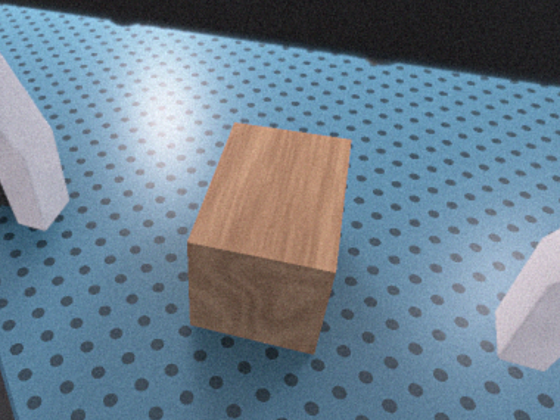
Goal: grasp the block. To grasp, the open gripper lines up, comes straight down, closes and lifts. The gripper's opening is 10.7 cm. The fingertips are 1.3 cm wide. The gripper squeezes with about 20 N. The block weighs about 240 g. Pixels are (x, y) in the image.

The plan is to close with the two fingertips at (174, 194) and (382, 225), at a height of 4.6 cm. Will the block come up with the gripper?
Yes
